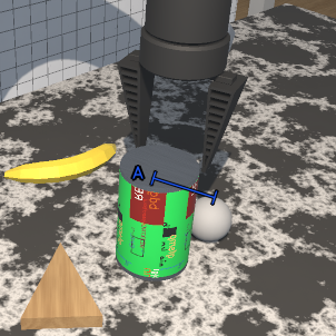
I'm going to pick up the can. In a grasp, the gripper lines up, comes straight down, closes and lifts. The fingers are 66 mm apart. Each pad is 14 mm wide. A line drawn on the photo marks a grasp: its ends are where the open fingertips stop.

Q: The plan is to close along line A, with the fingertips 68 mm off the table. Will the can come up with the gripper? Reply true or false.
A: false
